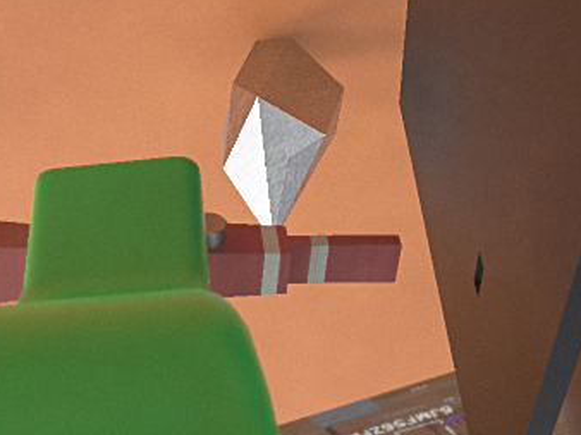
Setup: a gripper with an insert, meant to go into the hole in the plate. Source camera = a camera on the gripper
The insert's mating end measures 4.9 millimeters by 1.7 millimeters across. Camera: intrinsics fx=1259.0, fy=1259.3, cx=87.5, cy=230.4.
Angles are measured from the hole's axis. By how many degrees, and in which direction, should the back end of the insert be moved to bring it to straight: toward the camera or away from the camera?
6°, away from the camera
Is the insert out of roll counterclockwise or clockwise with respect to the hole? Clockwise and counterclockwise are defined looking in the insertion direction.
counterclockwise
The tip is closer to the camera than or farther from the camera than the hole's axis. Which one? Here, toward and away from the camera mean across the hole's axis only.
closer
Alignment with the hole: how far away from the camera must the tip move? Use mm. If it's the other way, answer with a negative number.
3.5
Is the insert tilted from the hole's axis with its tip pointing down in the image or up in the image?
down
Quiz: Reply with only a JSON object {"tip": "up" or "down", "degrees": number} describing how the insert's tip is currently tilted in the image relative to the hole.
{"tip": "down", "degrees": 5}
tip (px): [397, 258]
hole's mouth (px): [478, 274]
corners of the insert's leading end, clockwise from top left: [399, 234], [402, 245], [395, 282], [392, 272]
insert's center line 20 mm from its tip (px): [198, 260]
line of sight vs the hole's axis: 79 deg
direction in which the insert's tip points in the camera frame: [1.00, -0.01, 0.00]
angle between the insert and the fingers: 88 deg
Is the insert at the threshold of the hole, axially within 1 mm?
no
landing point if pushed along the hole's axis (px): [483, 251]
